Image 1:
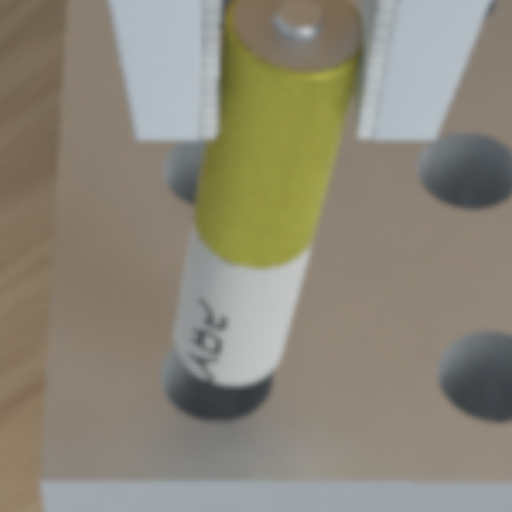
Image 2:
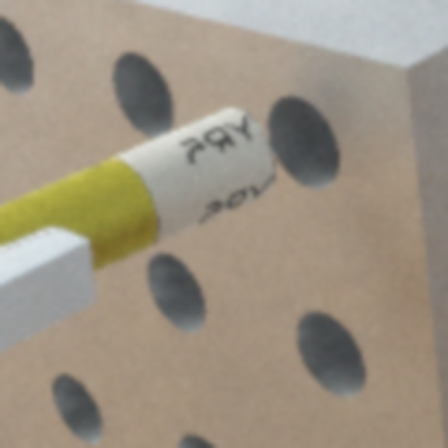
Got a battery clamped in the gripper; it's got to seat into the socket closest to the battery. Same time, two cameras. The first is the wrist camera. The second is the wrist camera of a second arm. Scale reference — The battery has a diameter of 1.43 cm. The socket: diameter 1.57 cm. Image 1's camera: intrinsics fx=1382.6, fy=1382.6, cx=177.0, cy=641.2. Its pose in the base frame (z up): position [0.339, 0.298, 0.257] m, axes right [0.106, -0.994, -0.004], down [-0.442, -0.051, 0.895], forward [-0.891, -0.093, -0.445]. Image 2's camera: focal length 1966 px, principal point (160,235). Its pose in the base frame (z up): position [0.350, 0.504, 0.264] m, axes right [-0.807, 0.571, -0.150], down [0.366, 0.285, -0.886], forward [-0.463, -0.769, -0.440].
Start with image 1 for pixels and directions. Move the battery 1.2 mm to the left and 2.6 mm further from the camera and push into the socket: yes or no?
No. Swing the battery's back end 6° to the left, pivoting on its leading end. Then make that move, and push it straight in.
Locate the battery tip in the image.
(227,343)
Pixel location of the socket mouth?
(217,375)
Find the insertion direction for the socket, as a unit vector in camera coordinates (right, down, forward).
[0.00, 0.45, 0.90]
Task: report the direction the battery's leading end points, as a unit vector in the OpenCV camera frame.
[-0.11, 0.44, 0.89]
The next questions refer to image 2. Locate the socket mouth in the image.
(303,143)
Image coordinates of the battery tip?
(248,150)
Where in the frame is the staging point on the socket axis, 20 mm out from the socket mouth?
(210,192)
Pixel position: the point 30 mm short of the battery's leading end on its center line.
(87,221)
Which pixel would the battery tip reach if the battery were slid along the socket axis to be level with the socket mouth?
(295,126)
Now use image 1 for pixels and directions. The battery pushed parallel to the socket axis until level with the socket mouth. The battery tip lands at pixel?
(225,391)
